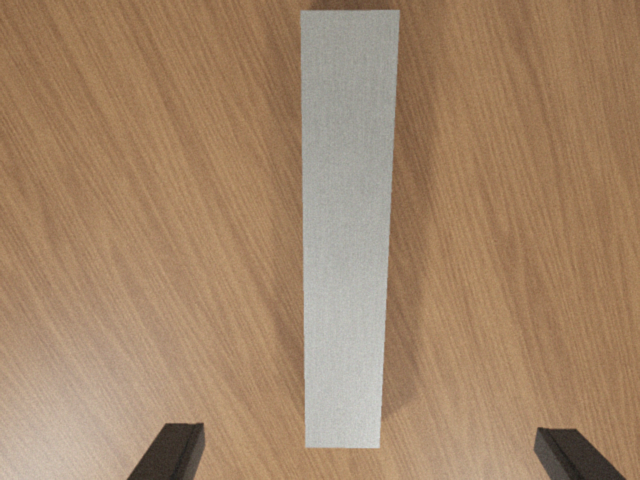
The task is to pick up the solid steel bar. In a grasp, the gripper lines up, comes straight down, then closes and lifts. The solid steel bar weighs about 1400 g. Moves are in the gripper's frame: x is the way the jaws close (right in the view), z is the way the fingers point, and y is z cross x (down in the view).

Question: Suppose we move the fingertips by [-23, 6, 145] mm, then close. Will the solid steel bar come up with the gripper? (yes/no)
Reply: no

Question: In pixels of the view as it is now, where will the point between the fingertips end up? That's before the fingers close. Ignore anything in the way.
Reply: [301, 252]

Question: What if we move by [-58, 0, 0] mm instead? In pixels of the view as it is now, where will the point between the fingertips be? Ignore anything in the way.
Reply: [107, 431]

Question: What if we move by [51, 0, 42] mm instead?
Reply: [521, 341]

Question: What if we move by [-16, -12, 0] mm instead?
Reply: [295, 387]
